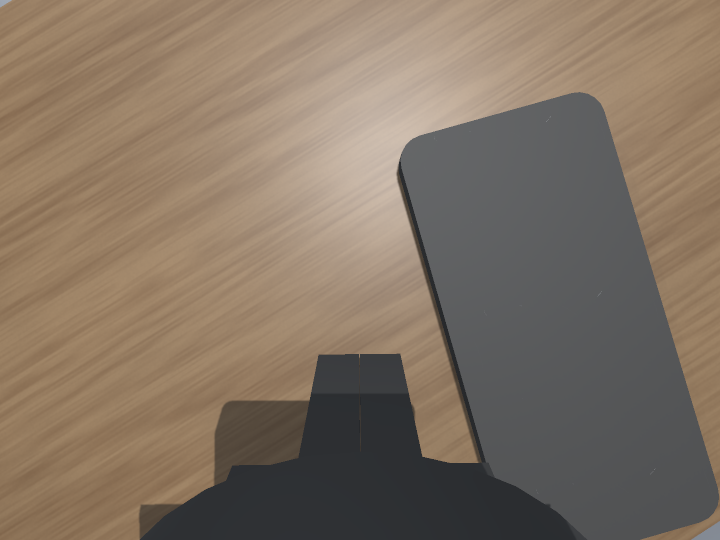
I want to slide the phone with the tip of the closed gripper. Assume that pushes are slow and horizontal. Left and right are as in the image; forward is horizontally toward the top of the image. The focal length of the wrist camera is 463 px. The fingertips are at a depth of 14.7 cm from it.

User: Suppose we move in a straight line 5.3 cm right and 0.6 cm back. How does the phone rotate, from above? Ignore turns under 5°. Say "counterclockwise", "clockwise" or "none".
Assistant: counterclockwise

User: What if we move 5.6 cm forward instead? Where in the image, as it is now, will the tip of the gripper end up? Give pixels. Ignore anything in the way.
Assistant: (359, 204)

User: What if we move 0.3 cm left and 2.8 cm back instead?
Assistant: (351, 470)

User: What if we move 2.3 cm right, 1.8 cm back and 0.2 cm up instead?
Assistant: (434, 438)
